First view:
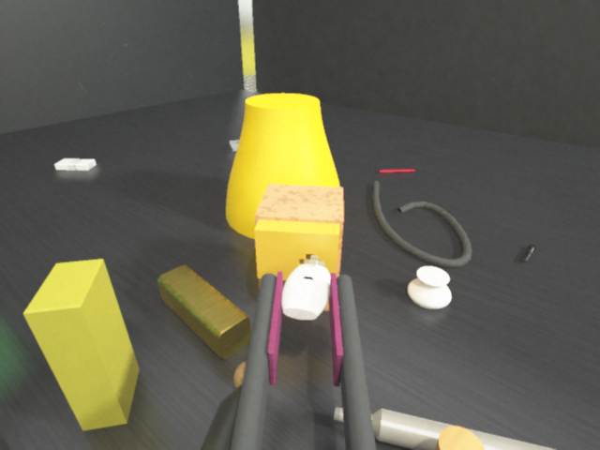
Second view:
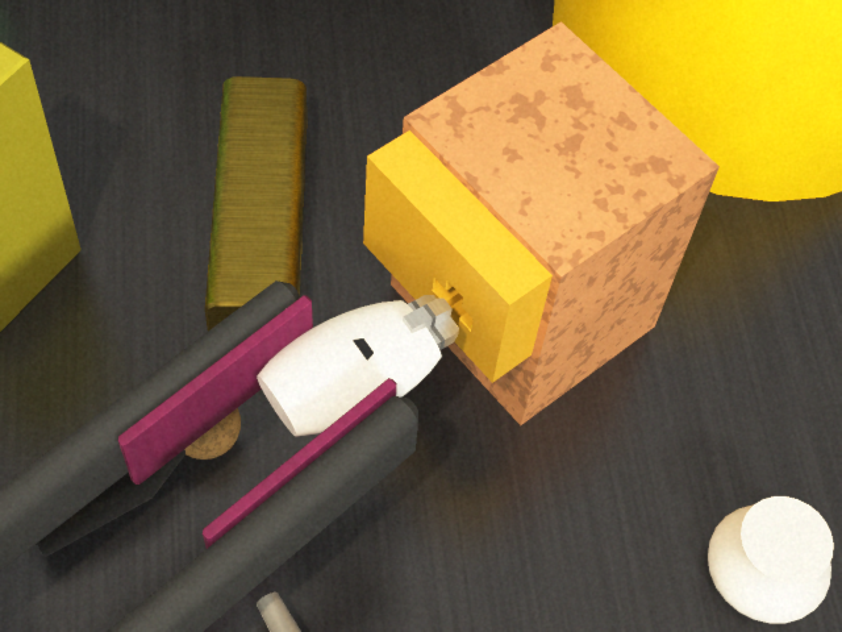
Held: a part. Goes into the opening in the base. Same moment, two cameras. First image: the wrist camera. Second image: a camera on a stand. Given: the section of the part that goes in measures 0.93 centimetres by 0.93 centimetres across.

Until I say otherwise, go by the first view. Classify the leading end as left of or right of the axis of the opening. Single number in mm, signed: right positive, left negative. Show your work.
Leading end at [314, 262], opening at [309, 263]
Gap along the axis ≈ 4.0 mm
Pushed straight in, it lands at [315, 257]
Its miss has a component of 4.8 px right
Scale that way ≈ 2.16 px/mm
Offset = 4.8 / 2.16 = 2.2 mm
=> 2.2
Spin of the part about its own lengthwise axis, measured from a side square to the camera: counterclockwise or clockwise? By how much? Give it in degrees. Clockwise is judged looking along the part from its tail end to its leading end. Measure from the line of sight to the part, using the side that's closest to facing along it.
12 degrees counterclockwise
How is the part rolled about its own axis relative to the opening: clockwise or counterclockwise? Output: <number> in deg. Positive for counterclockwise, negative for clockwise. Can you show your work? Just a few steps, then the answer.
Across its leading end, its midline runs from [306, 261] to [323, 263]
Matched to the opening, that would run from [306, 261] to [323, 263]
So it's rolled about 0°
=> 0
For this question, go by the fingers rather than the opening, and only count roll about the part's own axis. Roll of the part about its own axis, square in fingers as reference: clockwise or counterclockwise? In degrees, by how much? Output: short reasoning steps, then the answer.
Across its leading end, its midline runs from [306, 261] to [323, 263]
Square in the fingers, that would run from [306, 261] to [323, 263]
So it's rolled about 0°
=> 0 degrees
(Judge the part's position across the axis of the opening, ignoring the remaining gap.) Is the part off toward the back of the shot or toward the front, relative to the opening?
Toward the front
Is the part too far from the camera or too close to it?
Too close to the camera, by 4.0 mm.
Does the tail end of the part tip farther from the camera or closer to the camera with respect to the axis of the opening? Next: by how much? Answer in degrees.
1 degree closer
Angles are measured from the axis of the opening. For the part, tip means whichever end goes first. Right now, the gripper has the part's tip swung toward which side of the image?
Right
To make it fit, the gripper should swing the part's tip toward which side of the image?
Left
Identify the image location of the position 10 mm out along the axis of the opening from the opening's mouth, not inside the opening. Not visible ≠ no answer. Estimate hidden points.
[308, 277]
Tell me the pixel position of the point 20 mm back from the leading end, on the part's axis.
[306, 290]
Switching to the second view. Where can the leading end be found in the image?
[445, 315]
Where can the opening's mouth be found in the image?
[452, 304]
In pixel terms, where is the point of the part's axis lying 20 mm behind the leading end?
[348, 367]
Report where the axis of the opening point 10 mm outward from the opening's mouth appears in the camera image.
[408, 334]
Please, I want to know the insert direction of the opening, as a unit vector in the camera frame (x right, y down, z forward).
[0.77, -0.52, 0.36]
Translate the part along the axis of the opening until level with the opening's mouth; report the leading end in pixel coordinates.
[463, 303]
